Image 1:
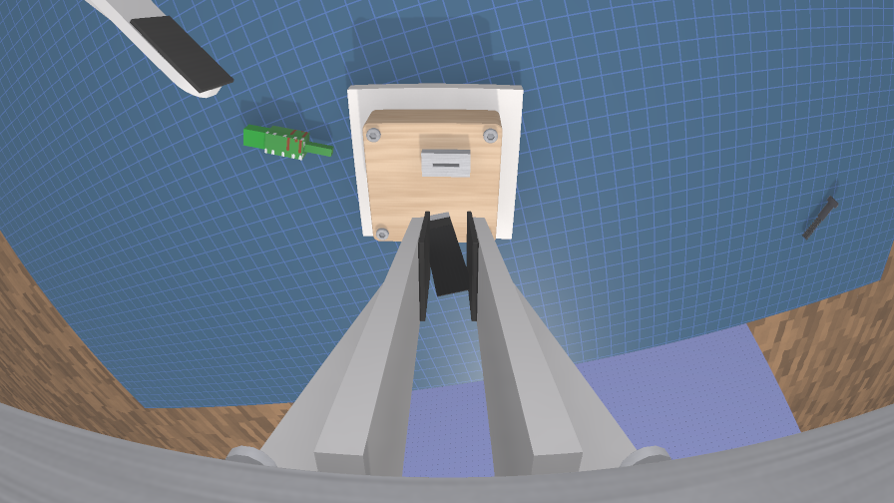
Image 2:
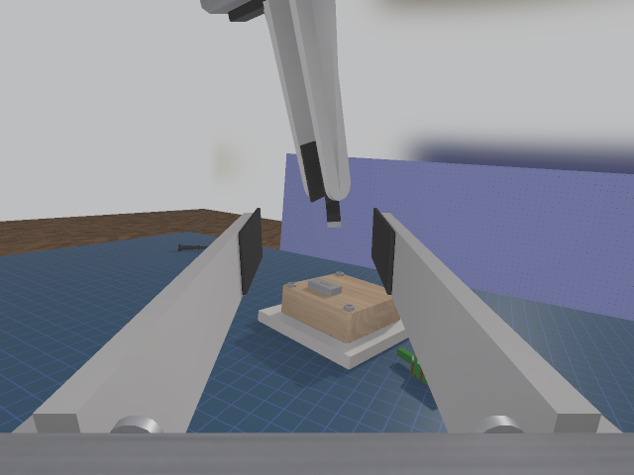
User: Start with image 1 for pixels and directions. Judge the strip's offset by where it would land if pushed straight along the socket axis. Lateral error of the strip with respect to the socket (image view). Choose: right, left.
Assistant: Left
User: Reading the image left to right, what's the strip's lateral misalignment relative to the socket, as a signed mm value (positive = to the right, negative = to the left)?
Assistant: -3 mm
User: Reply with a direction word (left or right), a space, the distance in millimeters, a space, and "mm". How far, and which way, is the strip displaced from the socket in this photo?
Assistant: left 3 mm
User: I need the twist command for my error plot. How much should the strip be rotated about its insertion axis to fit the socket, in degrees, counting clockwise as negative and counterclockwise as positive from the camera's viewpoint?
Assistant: -8°
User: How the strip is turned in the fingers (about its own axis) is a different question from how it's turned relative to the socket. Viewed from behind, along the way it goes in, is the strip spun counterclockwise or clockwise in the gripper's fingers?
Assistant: counterclockwise
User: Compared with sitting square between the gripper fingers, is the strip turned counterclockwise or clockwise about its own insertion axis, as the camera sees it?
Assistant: Counterclockwise
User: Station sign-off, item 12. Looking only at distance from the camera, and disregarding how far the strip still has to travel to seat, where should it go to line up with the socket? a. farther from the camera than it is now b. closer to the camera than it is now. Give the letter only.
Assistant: b
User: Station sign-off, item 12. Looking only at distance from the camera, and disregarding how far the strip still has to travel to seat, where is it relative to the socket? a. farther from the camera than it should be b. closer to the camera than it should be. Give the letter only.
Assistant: a
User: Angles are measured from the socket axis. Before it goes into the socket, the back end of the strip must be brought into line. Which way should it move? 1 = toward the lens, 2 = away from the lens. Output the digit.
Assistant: 2
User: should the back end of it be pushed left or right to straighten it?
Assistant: left
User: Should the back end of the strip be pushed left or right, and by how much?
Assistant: Left, 11°
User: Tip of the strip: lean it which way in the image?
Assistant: Right
